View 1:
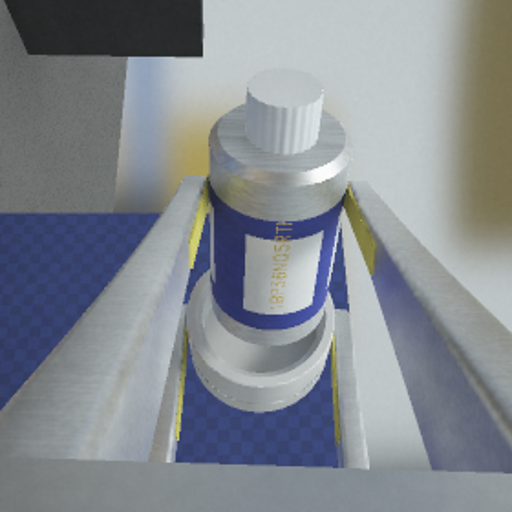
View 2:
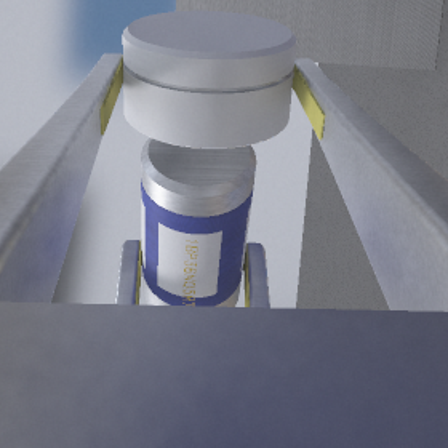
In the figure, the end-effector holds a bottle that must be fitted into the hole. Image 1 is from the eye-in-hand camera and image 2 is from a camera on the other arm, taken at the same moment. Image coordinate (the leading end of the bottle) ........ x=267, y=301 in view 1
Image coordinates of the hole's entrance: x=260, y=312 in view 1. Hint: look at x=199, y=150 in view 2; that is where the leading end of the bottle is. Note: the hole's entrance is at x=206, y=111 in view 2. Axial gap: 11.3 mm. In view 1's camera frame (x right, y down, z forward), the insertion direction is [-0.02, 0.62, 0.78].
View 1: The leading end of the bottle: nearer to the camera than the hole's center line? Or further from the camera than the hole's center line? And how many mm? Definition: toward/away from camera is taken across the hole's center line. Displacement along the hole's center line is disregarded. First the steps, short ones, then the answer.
View 1: leading end at x=267, y=301, hole at x=260, y=312
View 2: leading end at x=199, y=150, hole at x=206, y=111
Let g be the gap along the axis, d the offset away from view 1's camera, and s the offset to the right in view 1
s ≈ 1.8 mm
In view 1 it looks 3.2 mm out along the axis: 0.44 g + 0.9 d - 0.01 s = 3.2
In view 2 it looks 11.2 mm out along the axis: 0.92 g - 0.4 d + 0.04 s = 11.2
Solving: g = 11.3 mm, d = -1.9 mm
So: nearer, 1.9 mm
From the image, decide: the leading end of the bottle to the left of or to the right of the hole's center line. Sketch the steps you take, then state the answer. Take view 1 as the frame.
Leading end at x=267, y=301, hole at x=260, y=312
Gap along the axis ≈ 11.3 mm
Pushed straight in, it lands at x=266, y=318
Its miss has a component of 5.9 px to the right
Scale that way ≈ 3.24 px/mm
Offset = 5.9 / 3.24 = 1.8 mm
So: right
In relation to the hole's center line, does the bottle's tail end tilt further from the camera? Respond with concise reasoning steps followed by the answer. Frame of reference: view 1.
Leading end at x=267, y=301
50 mm back along its center line: x=278, y=168
If it were straight, that would be at x=275, y=199
The difference has a component of 33.3 px further from the camera
At about 3.36 px/mm, that's 33.3 / 3.36 = 9.9 mm
Its tail end leans asin(9.9 / 50) = 11° that way, so its leading end points nearer to the camera
So: yes
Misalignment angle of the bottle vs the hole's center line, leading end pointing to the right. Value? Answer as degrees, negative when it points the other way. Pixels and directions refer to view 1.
0
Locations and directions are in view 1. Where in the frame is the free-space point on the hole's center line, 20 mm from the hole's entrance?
x=262, y=280
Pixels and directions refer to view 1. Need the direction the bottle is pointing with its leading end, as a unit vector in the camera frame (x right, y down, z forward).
[-0.04, 0.76, 0.64]
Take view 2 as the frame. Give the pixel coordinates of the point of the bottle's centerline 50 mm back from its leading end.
x=192, y=267
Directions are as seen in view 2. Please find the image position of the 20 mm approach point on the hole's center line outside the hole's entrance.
x=204, y=173
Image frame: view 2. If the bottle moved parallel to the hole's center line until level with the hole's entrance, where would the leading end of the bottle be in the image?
x=200, y=113
